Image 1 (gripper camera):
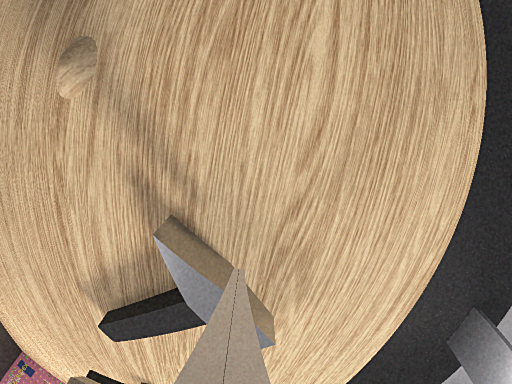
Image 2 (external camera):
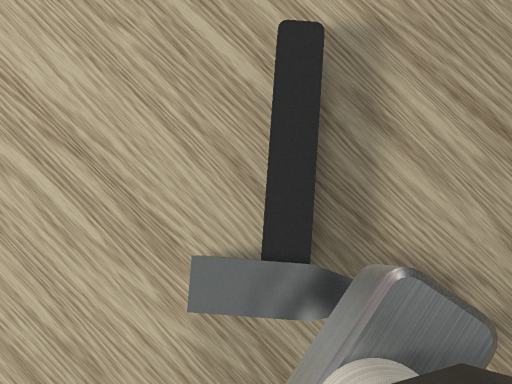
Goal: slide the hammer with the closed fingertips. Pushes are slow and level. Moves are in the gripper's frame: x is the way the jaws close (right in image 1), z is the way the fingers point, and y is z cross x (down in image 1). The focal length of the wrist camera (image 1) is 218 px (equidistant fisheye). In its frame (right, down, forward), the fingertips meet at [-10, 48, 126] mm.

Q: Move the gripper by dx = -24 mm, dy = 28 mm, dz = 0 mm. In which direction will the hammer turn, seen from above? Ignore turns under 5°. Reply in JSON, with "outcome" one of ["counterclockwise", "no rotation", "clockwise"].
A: {"outcome": "counterclockwise"}

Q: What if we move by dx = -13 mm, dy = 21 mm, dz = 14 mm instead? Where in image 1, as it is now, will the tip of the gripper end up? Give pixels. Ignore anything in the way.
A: [224, 281]

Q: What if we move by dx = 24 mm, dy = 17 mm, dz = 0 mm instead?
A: [276, 291]

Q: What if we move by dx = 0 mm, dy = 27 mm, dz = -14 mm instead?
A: [239, 317]

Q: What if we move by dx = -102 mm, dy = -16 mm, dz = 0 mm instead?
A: [95, 236]
